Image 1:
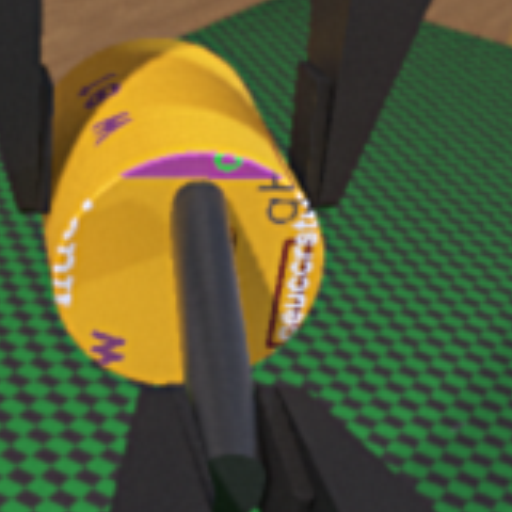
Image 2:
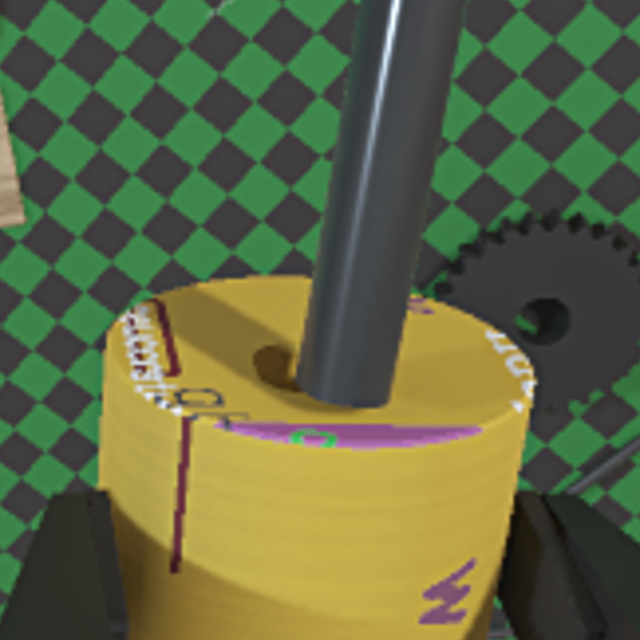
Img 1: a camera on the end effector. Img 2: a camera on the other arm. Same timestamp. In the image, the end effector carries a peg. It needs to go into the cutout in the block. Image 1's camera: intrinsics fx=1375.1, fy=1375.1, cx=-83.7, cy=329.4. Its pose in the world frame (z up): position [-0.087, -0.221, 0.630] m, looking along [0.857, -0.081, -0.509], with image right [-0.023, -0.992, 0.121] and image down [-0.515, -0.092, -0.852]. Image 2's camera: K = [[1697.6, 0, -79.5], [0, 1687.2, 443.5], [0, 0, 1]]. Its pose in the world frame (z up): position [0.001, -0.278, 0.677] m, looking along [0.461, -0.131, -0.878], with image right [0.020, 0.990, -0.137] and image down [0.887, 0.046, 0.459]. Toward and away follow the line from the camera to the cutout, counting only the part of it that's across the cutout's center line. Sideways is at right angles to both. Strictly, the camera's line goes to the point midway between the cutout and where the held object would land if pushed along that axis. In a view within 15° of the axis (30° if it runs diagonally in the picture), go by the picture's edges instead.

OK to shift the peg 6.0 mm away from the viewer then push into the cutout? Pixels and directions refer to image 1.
No. Tilt the peg's rear end 8° to the right and 6° toward the viewer, pivoting on its tip. Then make that move, and slide it straight in.
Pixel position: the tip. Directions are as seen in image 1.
[197, 211]
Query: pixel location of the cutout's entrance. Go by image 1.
[208, 251]
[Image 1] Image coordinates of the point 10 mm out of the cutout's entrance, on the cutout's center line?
[224, 295]
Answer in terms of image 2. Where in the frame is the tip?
[341, 389]
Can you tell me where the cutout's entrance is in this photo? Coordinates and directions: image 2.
[297, 367]
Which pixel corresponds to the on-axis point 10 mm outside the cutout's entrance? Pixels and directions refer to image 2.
[312, 240]
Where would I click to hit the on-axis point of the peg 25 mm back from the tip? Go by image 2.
[407, 29]
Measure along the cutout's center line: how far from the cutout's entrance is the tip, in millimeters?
0.9 mm
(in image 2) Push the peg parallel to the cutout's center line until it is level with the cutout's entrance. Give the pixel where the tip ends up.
[340, 400]
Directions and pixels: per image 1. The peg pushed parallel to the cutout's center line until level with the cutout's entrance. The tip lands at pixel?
[196, 208]
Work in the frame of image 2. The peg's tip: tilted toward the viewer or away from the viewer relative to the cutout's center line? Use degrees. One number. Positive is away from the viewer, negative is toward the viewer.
-9
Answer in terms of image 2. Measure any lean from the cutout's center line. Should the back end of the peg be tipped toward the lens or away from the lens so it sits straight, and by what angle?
Toward the lens, 9°
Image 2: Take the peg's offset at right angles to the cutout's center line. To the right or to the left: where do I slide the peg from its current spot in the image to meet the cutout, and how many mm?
To the left, 3.3 mm
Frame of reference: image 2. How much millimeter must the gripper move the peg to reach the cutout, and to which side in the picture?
3.3 mm to the left
